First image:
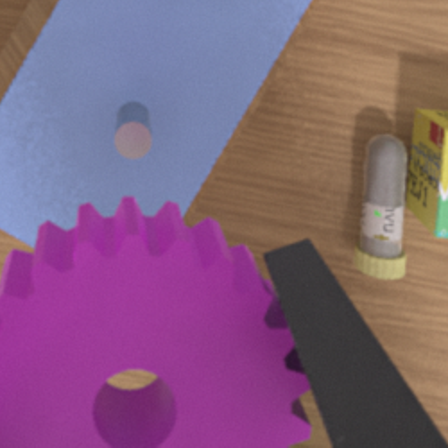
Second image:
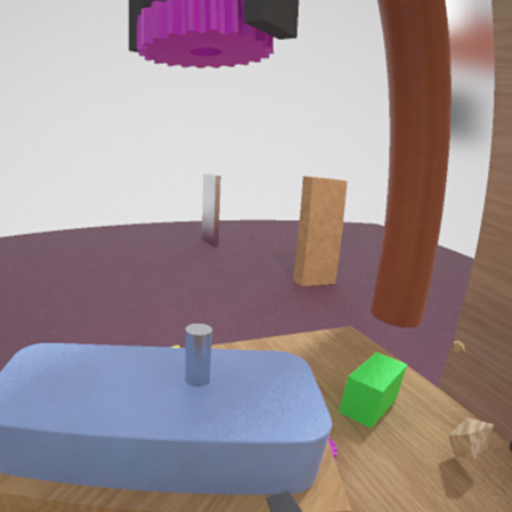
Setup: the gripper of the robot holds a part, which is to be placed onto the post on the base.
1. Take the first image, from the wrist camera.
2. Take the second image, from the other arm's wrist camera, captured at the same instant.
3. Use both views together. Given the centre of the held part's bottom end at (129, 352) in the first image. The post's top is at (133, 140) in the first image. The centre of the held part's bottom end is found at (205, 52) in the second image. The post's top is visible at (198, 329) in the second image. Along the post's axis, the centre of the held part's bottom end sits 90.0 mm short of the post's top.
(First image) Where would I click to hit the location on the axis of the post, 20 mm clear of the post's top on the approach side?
(132, 167)
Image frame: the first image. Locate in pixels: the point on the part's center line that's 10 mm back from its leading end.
(134, 402)
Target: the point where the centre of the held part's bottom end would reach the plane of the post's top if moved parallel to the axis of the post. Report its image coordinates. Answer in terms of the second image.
(199, 329)
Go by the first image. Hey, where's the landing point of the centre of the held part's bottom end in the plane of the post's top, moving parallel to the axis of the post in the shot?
(133, 140)
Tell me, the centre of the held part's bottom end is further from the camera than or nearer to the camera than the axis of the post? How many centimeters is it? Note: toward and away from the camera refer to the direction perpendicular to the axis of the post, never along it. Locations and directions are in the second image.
0.0 cm
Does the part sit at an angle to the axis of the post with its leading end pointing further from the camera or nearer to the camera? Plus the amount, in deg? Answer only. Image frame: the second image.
nearer, 3°
